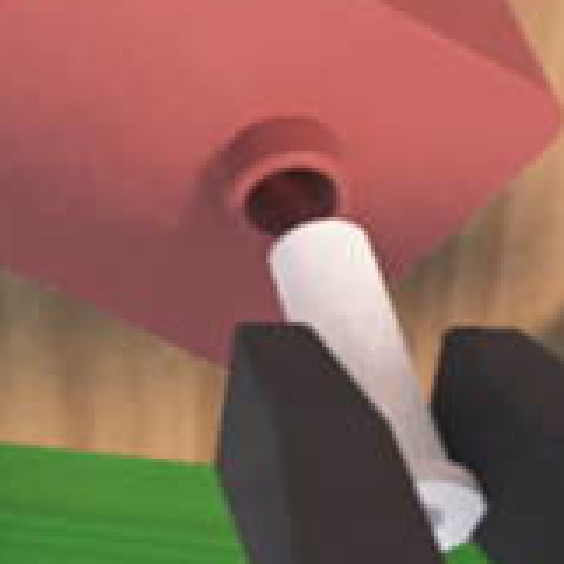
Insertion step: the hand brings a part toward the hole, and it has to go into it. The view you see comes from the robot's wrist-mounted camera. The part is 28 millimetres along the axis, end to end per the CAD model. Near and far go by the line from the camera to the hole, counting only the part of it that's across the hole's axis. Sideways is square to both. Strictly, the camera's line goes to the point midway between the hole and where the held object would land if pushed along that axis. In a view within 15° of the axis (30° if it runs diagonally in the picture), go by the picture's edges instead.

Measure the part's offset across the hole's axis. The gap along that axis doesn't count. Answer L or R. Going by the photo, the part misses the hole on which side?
R
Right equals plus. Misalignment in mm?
1 mm
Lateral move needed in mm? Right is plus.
-1 mm
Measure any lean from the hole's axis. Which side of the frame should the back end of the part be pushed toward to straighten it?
Left
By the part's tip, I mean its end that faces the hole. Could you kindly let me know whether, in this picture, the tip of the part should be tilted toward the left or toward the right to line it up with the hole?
The tip should be tilted toward the right.
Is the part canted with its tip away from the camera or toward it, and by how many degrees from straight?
Tip toward the camera, 8°
